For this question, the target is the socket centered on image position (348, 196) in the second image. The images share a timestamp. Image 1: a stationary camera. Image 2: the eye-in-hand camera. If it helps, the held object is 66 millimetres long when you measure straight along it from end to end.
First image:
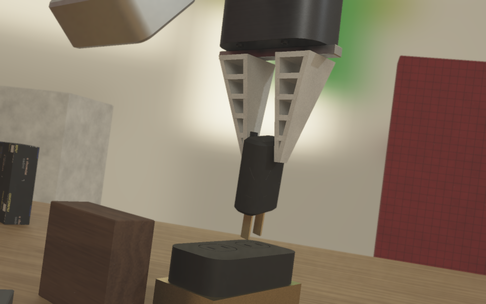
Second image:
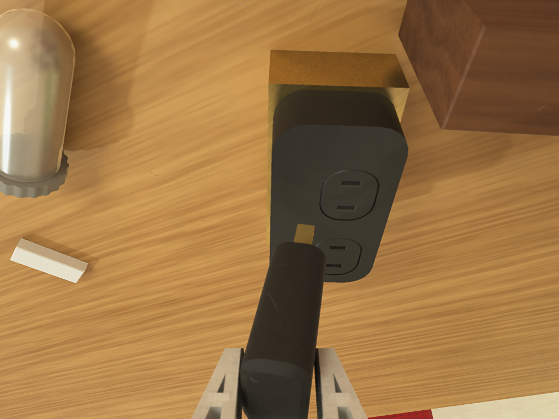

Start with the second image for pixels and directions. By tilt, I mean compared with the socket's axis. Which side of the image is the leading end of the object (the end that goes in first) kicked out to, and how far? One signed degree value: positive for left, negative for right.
-8°

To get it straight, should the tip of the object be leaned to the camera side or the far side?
Lean it 11° to the camera side.

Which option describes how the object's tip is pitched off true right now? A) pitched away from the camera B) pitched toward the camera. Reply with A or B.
A

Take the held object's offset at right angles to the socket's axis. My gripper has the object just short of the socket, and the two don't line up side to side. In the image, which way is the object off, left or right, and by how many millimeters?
Left, 17.7 mm

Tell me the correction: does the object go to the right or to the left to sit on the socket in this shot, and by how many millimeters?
To the right, 17.7 millimeters

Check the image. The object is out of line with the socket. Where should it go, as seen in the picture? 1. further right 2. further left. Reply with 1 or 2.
1

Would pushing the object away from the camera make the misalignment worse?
Yes

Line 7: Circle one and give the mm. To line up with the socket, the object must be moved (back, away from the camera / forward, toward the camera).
Forward, toward the camera, 10.4 mm
